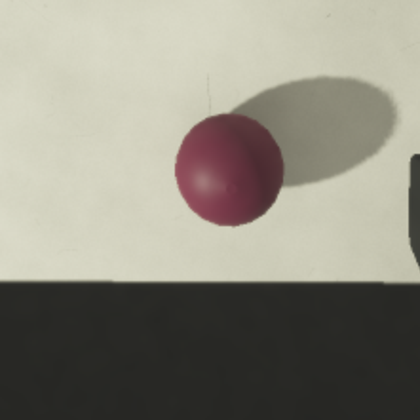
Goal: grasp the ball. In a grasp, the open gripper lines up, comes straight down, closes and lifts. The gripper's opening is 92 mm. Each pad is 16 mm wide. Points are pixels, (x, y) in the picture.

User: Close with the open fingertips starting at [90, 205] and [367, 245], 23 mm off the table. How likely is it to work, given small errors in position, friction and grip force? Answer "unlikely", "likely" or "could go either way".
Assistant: could go either way
